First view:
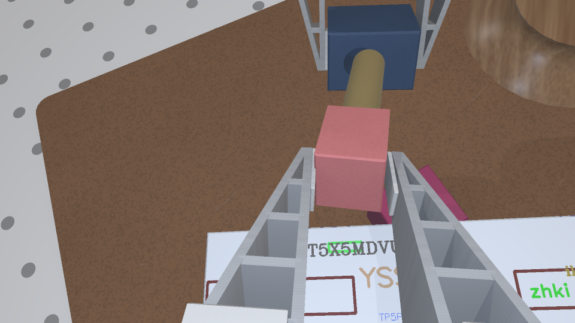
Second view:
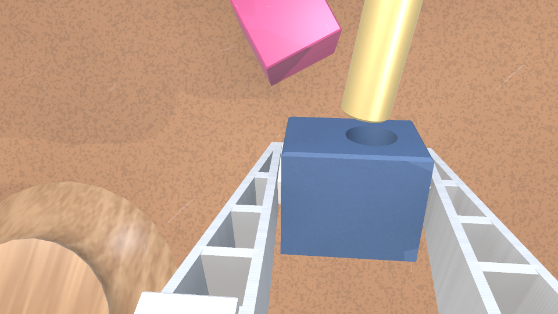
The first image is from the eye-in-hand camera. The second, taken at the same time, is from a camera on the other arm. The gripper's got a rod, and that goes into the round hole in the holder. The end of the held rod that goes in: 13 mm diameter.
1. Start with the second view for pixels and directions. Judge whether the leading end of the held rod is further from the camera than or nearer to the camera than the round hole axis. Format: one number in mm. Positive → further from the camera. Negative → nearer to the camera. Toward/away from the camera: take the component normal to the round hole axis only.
-4.0
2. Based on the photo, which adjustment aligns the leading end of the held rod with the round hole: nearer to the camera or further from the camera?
further
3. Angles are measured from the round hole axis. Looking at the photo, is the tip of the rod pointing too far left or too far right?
It's pointing too far left.
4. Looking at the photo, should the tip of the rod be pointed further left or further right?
It should be pointed further right.
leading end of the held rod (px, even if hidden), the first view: [368, 63]
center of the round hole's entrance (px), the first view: [360, 63]
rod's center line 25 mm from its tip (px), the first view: [363, 92]
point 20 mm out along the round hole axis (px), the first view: [363, 85]
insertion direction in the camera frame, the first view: [0.07, -0.63, 0.77]
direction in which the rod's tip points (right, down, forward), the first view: [0.22, -0.61, 0.76]
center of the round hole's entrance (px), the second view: [371, 135]
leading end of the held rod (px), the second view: [364, 113]
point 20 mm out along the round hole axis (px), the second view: [378, 64]
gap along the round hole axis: 7.6 mm
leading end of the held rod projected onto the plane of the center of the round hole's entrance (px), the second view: [361, 140]
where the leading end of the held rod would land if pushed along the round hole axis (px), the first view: [367, 55]
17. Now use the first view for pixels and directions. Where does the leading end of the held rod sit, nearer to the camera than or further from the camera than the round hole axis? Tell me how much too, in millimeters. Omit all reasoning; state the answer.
nearer, 3.0 mm
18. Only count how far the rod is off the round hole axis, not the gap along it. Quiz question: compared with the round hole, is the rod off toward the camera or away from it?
Toward it
